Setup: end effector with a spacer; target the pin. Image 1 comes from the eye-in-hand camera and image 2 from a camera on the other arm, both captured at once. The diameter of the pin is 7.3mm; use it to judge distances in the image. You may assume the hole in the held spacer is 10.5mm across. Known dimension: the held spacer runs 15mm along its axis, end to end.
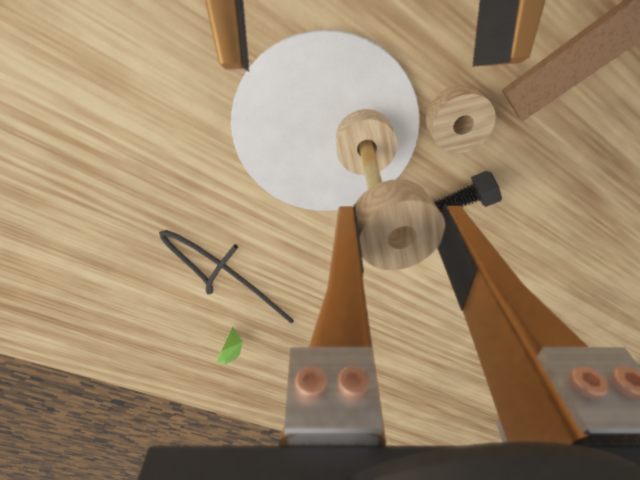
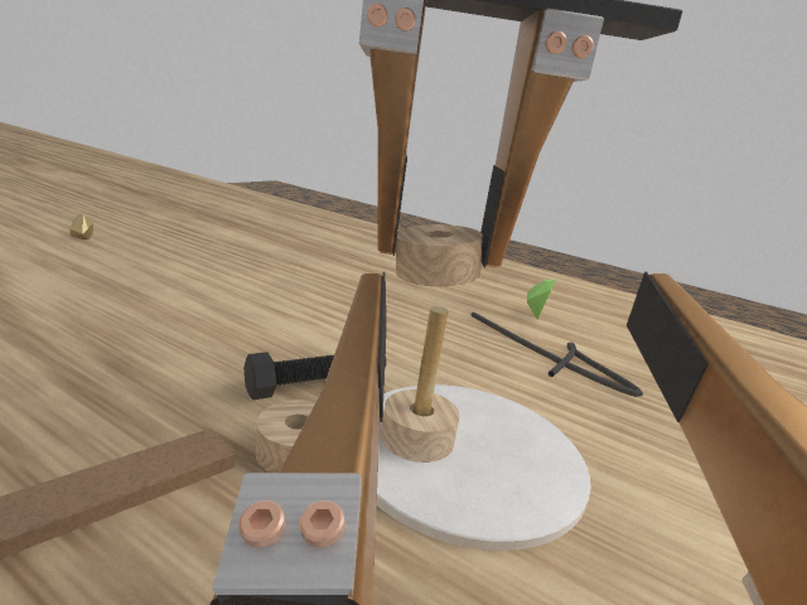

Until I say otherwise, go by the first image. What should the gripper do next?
Tilt the spacer's back end 8 degrees to the left, pivoting on its leading end. Shift the spacer 3.3 mm to the left. Then slide it straight on.
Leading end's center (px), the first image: [390, 214]
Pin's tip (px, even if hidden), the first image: [377, 196]
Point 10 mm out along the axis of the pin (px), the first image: [380, 209]
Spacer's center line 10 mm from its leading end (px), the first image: [398, 229]
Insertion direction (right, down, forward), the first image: [0.00, -0.61, 0.79]
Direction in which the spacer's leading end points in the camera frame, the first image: [-0.14, -0.60, 0.79]
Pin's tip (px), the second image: [439, 309]
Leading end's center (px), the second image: [438, 272]
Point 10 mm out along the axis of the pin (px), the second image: [443, 285]
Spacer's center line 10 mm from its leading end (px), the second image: [438, 246]
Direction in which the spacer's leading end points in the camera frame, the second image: [0.01, 0.93, 0.36]
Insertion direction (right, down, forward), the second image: [-0.13, 0.93, 0.35]
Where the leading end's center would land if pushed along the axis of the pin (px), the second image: [431, 310]
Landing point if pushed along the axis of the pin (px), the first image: [384, 193]

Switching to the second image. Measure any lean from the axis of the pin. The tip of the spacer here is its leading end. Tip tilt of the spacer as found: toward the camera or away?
As found, the tip is tilted 2° away from the camera.

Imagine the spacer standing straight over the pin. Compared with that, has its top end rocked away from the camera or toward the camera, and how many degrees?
Toward the camera, 2 degrees.

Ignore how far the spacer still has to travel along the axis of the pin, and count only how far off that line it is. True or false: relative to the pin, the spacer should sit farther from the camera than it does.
True
